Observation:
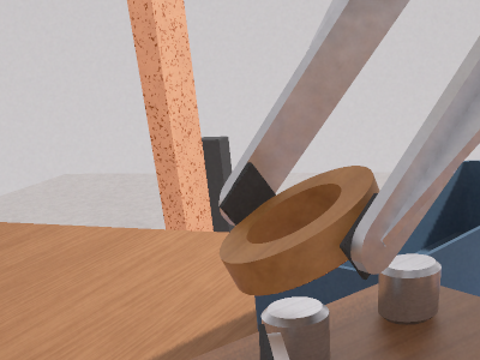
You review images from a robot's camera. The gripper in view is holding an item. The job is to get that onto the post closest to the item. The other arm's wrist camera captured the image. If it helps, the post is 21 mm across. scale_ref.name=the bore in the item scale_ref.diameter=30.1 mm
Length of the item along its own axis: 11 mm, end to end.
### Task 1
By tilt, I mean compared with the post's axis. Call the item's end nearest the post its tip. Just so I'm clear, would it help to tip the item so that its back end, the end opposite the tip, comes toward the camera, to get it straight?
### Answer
No

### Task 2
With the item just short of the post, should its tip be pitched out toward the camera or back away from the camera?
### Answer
Out toward the camera

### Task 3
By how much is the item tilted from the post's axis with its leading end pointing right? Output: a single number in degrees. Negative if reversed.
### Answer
22

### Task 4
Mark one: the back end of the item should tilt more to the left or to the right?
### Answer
right

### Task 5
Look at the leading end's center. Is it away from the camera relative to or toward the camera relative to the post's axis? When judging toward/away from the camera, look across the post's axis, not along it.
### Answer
away

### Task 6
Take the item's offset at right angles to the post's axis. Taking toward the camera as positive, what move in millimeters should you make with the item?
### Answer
5.0 mm
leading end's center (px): (308, 246)
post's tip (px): (294, 307)
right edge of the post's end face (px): (322, 305)
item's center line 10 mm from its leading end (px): (294, 216)
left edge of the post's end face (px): (267, 309)
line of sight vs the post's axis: 68 degrees
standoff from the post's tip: 0.0170 m
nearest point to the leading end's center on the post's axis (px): (291, 252)
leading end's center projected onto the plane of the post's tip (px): (310, 299)
